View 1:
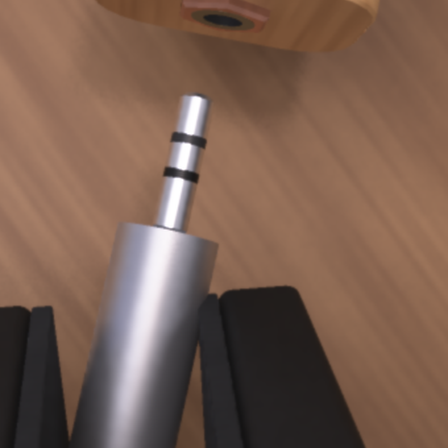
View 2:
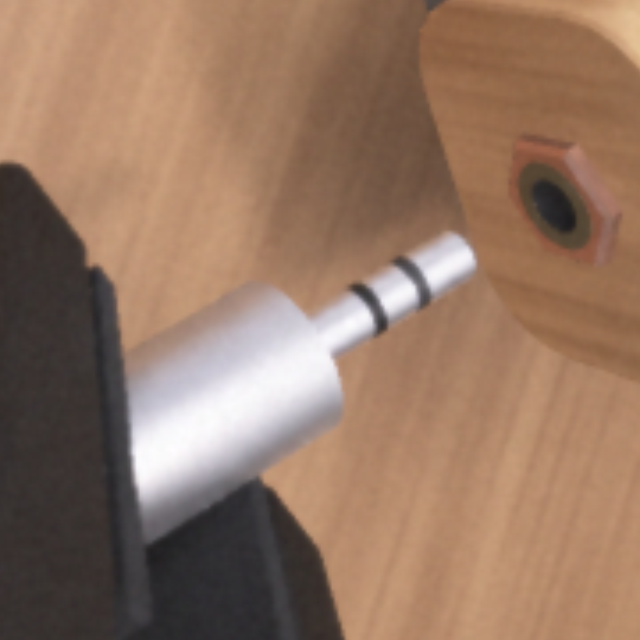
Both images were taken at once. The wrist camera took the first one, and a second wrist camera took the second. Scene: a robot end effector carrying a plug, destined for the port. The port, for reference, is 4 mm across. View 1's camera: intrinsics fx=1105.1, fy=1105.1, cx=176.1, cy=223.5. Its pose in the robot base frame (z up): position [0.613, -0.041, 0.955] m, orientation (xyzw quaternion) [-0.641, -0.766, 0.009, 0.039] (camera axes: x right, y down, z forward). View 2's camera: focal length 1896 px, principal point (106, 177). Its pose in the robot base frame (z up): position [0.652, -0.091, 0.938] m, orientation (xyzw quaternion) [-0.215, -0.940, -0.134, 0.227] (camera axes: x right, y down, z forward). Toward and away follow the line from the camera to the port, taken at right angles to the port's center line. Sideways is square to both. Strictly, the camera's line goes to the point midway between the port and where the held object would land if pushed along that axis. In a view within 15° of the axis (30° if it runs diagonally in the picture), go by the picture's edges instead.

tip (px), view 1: (198, 95)
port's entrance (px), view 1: (222, 20)
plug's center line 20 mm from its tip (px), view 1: (155, 293)
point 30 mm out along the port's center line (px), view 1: (170, 317)
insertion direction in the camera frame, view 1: [0.17, -0.98, 0.07]
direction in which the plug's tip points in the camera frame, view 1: [0.21, -0.97, 0.07]
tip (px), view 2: (462, 251)
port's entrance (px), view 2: (554, 206)
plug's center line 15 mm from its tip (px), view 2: (275, 363)
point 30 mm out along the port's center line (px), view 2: (189, 445)
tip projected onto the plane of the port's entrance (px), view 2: (553, 192)
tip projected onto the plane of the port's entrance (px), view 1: (212, 17)
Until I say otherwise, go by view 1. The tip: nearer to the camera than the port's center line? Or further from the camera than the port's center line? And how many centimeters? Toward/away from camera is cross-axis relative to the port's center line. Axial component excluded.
0.04 cm nearer
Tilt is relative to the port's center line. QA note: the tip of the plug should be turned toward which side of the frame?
Left
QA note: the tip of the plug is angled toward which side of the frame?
Right
